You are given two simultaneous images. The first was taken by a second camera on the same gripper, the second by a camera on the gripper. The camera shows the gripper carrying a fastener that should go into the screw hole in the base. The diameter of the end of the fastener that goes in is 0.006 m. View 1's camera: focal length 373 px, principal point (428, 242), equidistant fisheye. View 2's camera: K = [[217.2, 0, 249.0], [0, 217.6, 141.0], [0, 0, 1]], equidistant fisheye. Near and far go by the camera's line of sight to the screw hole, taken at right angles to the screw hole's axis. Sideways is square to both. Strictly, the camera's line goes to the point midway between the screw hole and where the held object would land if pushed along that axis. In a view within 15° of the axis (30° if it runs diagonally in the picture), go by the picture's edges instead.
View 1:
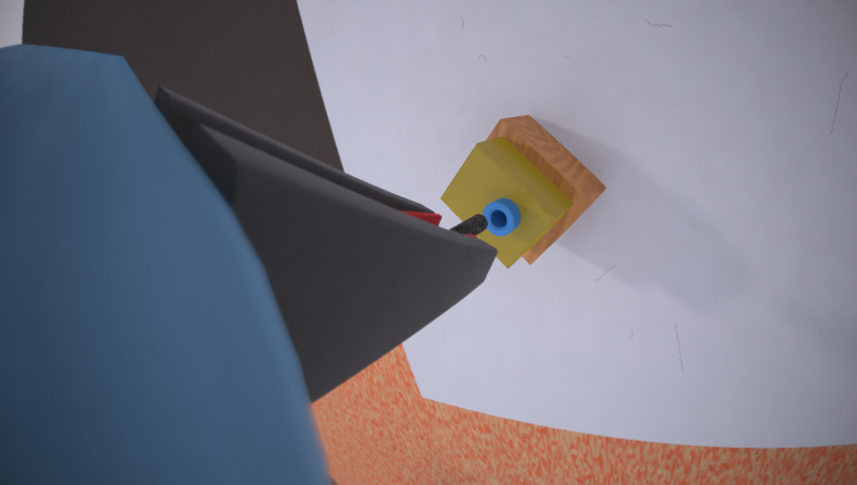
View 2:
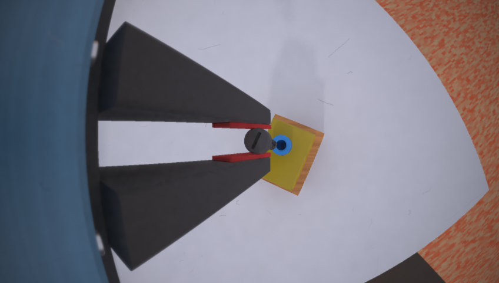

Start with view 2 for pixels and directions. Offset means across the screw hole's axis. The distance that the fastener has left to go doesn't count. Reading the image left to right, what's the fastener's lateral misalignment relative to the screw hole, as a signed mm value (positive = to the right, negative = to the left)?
-3.1 mm
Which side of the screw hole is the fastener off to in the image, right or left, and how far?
Left, 3.1 mm
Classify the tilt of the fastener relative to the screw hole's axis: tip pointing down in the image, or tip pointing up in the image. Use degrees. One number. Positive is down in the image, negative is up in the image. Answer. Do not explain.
0
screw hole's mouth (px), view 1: (497, 219)
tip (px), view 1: (480, 222)
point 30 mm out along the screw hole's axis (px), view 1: (448, 250)
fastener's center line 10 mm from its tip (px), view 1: (463, 232)
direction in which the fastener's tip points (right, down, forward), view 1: [0.61, -0.35, 0.71]
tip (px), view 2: (271, 144)
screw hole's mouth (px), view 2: (280, 144)
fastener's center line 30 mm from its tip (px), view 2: (257, 140)
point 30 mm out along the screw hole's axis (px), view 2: (270, 141)
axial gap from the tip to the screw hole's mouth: 12.4 mm
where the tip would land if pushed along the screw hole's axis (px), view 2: (275, 145)
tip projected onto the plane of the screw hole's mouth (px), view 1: (498, 211)
